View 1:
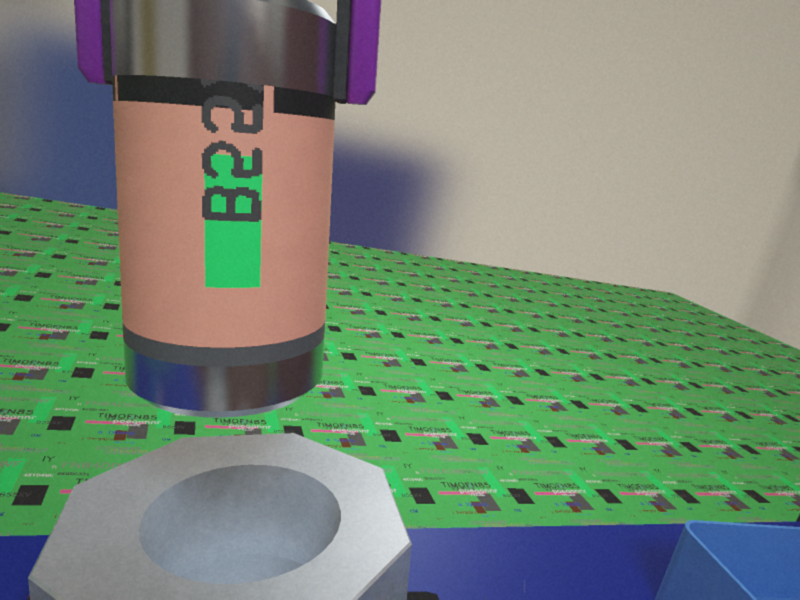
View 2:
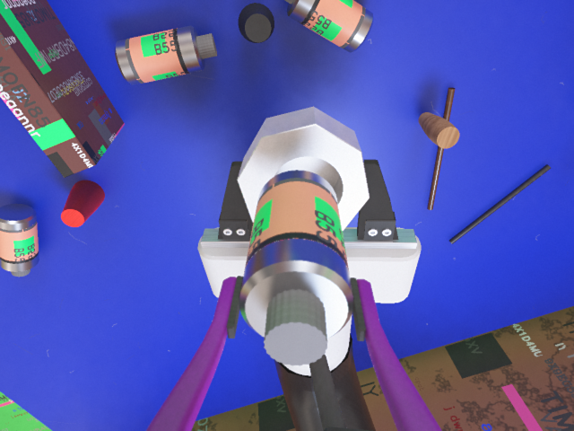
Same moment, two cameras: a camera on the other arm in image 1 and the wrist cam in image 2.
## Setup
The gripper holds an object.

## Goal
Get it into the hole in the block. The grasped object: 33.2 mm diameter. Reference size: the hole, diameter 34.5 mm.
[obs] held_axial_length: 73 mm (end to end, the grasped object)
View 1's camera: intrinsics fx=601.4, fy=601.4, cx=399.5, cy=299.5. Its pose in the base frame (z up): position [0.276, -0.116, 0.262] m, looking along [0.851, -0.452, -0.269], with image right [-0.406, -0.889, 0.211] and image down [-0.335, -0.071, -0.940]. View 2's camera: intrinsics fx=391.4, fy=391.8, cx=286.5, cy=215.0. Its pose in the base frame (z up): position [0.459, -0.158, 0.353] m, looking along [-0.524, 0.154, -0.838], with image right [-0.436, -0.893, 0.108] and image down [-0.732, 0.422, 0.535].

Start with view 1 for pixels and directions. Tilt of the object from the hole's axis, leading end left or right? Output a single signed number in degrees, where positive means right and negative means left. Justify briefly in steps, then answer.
Leading end at (228, 380)
50 mm back along its center line: (229, 83)
If it were straight, that would be at (229, 83)
The difference has a component of 0.0 px right
At about 6.67 px/mm, that's 0.0 / 6.67 = 0.0 mm
Its back end leans asin(0.0 / 50) = 0° that way
Answer: 0

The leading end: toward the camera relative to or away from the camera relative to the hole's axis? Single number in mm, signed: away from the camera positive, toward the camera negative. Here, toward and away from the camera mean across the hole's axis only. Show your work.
View 1: leading end at (228, 380), hole at (244, 515)
View 2: leading end at (297, 204), hole at (307, 190)
Let g be the gap along the axis, d the offset away from view 1's camera, and s the offset to the right in view 1
s ≈ -2.9 mm
In view 1 it looks 22.7 mm out along the axis: 0.83 g + 0.56 d + 0.01 s = 22.7
In view 2 it looks 5.6 mm out along the axis: 0.47 g - 0.86 d - 0.19 s = 5.6
Solving: g = 22.9 mm, d = 6.6 mm
Answer: 6.6
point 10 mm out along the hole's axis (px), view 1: (244, 464)
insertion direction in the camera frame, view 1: [-0.08, 0.96, 0.25]
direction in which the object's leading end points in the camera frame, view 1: [-0.08, 0.96, 0.25]
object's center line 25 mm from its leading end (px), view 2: (296, 238)
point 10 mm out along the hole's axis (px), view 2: (307, 200)
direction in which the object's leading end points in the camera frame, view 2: [0.03, -0.52, 0.85]
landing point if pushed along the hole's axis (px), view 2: (297, 179)
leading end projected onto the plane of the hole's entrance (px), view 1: (227, 495)
